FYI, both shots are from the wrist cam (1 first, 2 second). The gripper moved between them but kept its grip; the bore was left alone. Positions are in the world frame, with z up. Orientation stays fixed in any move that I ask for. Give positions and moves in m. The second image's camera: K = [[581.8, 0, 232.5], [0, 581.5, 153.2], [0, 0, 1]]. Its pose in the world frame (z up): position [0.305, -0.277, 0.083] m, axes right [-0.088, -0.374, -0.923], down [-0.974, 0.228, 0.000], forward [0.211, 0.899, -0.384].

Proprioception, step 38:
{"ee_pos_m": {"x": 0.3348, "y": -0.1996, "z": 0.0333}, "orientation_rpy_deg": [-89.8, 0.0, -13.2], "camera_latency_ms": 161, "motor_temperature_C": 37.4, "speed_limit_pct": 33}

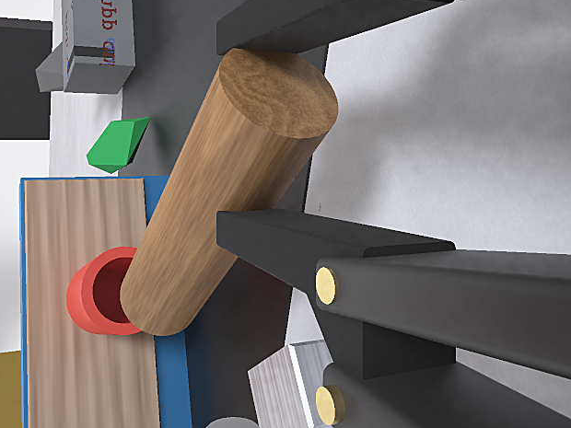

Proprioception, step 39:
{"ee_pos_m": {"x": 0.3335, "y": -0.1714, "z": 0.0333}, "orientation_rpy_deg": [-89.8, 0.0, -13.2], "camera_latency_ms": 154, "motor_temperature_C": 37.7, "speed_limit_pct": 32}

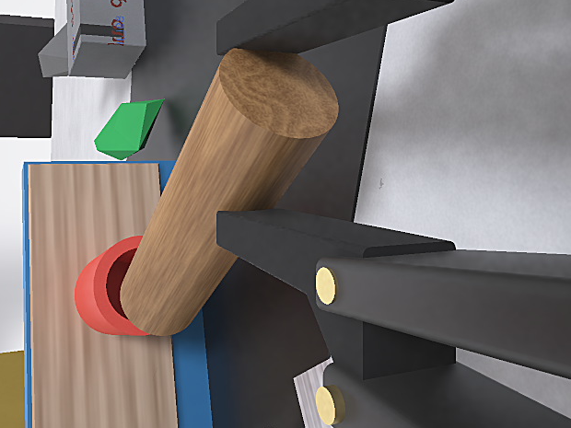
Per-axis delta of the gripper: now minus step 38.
{"x": -0.0013, "y": 0.0282, "z": 0.0000}
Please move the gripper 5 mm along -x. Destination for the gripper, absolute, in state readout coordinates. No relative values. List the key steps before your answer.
Now at {"x": 0.3335, "y": -0.1714, "z": 0.0333}
Move by {"x": -0.0050, "y": 0.0000, "z": 0.0000}
x: 0.3335 - 0.0050 = 0.3285
y: -0.1714 + 0.0000 = -0.1714
z: 0.0333 + 0.0000 = 0.0333
Final answer: {"x": 0.3285, "y": -0.1714, "z": 0.0333}
